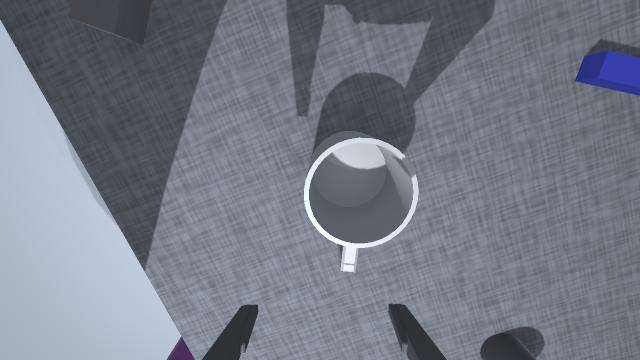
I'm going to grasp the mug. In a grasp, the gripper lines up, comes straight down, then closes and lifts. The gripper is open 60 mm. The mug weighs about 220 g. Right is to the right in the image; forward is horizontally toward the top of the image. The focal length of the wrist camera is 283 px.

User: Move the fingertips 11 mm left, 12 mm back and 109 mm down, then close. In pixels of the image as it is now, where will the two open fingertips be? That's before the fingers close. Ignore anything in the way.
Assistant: (274, 235) and (344, 234)

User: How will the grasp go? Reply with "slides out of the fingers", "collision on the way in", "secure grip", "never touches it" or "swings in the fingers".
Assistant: collision on the way in
